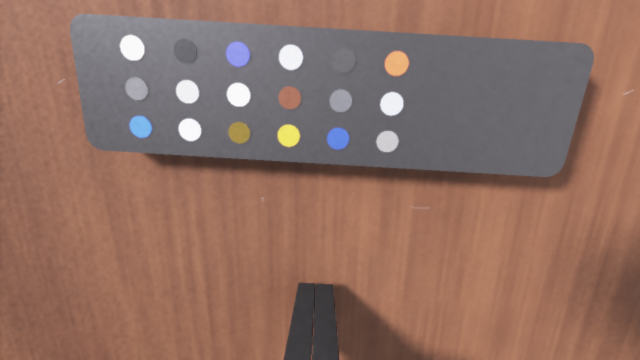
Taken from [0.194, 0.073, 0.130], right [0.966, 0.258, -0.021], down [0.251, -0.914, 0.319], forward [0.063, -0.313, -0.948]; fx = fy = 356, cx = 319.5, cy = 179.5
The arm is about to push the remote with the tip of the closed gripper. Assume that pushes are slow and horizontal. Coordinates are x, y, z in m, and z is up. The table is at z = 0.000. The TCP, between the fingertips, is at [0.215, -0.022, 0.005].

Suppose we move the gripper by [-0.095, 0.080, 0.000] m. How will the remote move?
It slides, and turns clockwise by about 25° (seen from above).
